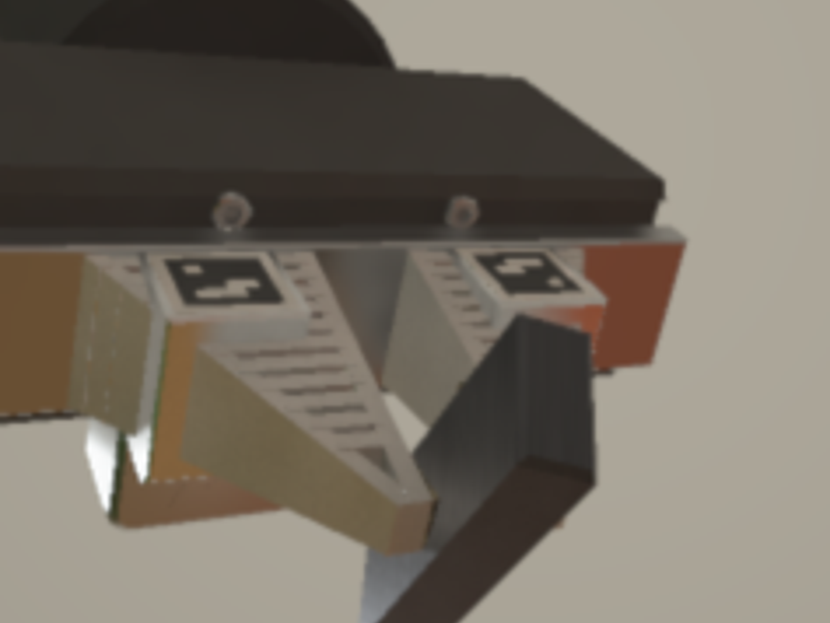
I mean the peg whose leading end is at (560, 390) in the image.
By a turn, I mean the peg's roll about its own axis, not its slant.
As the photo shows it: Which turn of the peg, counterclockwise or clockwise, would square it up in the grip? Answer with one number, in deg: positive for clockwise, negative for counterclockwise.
-20

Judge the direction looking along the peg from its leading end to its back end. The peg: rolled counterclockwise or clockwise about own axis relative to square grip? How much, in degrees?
Clockwise, 20 degrees

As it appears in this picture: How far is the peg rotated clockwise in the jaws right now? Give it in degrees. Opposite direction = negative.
20
